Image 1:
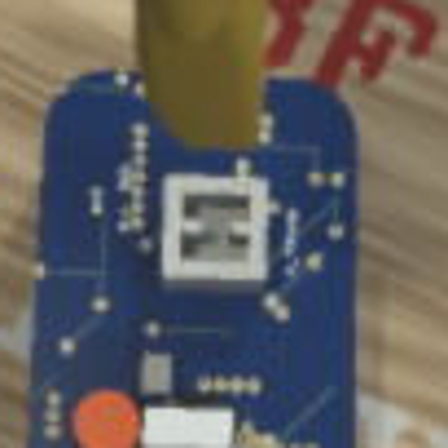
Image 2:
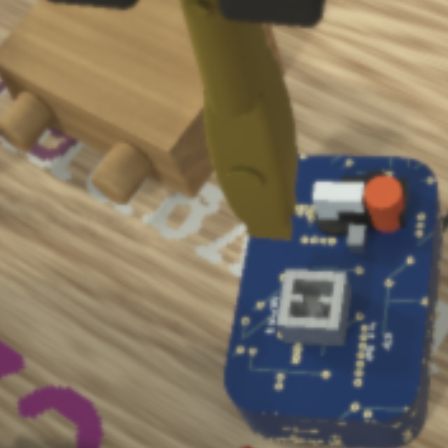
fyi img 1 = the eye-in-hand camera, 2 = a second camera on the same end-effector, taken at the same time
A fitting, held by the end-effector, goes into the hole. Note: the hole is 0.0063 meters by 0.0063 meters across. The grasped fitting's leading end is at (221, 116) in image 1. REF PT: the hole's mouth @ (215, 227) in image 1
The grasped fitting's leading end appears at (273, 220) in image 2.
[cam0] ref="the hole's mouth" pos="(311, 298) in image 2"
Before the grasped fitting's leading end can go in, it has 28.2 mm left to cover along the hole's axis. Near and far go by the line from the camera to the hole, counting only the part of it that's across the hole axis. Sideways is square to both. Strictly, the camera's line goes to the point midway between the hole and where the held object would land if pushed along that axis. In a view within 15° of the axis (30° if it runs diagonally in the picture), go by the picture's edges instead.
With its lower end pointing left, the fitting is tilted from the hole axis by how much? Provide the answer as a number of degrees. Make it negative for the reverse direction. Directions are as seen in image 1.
-4.6
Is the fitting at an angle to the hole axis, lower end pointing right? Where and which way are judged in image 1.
Yes
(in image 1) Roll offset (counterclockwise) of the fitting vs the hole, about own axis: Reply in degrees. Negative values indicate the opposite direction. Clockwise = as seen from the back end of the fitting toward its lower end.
0.0
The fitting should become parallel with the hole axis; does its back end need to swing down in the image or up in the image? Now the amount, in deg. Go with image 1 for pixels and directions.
1.3° down
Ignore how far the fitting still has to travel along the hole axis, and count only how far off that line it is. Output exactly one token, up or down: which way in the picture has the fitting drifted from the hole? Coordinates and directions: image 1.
up
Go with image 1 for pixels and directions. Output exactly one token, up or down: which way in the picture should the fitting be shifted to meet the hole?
down
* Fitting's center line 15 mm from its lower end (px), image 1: (208, 51)
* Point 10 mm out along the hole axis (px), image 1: (216, 201)
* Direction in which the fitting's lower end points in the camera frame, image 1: [-0.06, 0.38, 0.92]
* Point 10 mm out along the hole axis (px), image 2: (299, 268)
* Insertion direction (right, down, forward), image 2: [0.12, 0.62, 0.77]
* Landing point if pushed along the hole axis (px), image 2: (309, 312)
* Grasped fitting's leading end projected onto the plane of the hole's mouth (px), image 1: (216, 201)
